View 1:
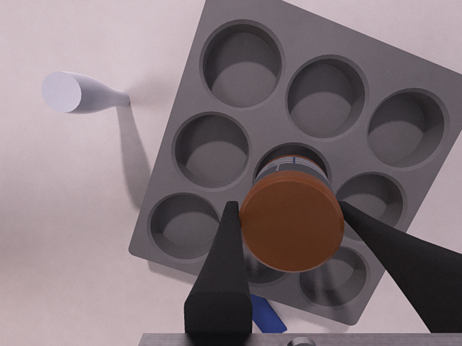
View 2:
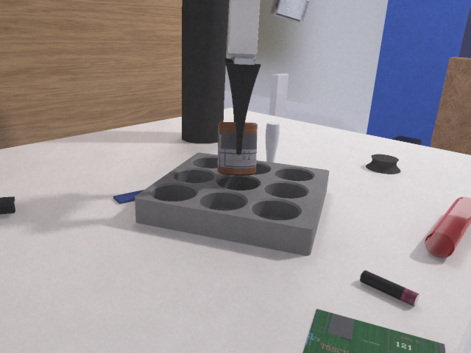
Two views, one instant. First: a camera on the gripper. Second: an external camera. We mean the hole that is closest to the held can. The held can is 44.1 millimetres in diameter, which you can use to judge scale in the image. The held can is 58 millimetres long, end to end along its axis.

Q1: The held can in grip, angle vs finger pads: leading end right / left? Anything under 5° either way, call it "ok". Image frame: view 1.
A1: right

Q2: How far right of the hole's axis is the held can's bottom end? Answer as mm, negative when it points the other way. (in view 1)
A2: -2.5

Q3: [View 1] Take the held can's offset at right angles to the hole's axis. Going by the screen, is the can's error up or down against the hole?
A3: The error is down on the screen.

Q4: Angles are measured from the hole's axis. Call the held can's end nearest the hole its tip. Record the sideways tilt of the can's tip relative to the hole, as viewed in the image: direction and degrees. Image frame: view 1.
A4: Right, 13°

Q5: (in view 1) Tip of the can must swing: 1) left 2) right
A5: 1

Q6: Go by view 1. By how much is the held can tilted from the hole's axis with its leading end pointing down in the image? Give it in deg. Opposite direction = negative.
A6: 0

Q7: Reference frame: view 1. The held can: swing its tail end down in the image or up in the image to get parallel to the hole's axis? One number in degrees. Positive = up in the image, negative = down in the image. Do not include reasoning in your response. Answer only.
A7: 0
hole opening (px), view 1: (292, 181)
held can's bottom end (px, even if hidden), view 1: (291, 189)
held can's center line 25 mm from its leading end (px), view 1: (290, 202)
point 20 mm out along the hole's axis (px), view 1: (299, 190)
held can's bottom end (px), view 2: (236, 173)
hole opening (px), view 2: (238, 181)
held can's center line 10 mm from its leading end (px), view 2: (236, 164)
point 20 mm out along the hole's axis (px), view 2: (239, 165)
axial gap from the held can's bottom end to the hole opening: 9.5 mm
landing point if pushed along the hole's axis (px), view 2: (236, 181)
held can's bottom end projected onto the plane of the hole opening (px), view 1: (288, 185)
